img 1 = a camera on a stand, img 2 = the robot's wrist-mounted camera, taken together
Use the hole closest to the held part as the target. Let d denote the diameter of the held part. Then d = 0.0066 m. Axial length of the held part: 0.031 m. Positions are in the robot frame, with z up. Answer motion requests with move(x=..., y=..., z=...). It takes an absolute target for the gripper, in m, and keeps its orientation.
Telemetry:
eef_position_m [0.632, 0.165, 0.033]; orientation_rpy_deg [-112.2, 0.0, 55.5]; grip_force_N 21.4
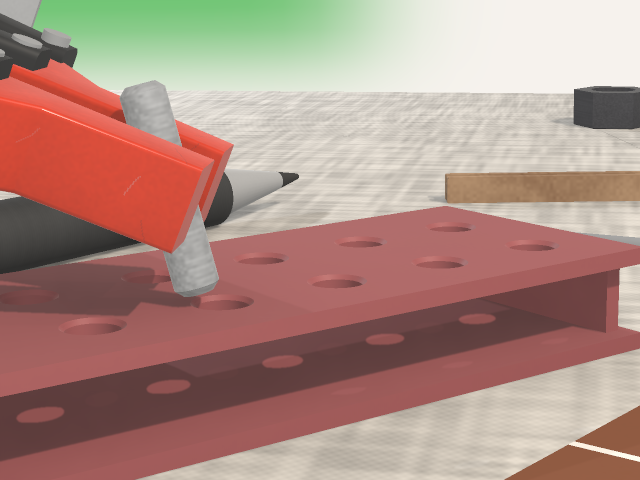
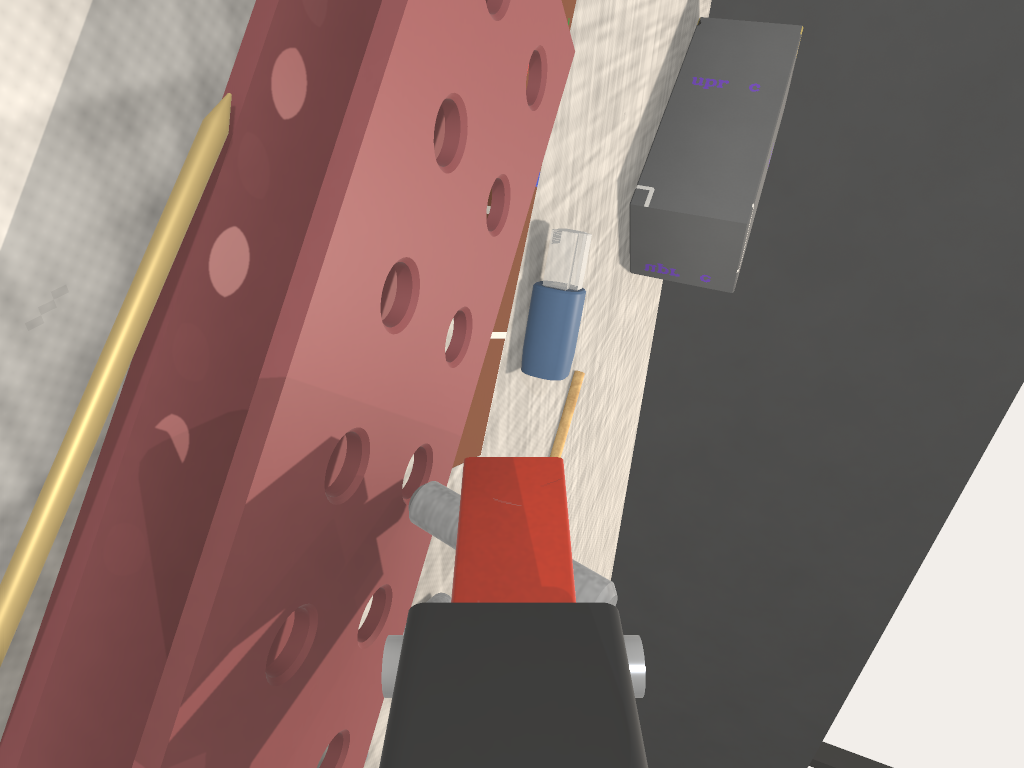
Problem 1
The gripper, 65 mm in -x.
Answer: move(x=0.567, y=0.165, z=0.033)
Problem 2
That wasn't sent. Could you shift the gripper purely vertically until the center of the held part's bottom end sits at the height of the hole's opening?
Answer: move(x=0.632, y=0.165, z=0.031)
